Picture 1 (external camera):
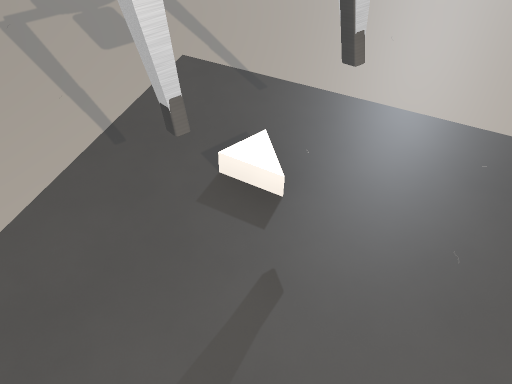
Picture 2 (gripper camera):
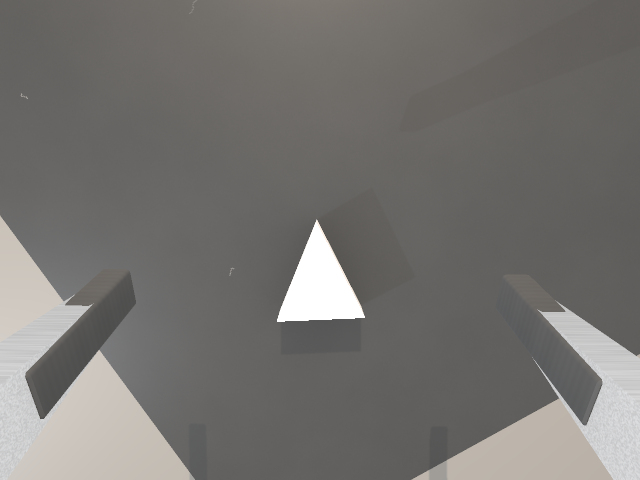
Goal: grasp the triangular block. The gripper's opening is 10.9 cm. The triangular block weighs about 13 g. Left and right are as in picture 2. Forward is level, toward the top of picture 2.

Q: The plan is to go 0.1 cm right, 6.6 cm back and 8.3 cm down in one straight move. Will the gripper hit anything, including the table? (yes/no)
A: yes
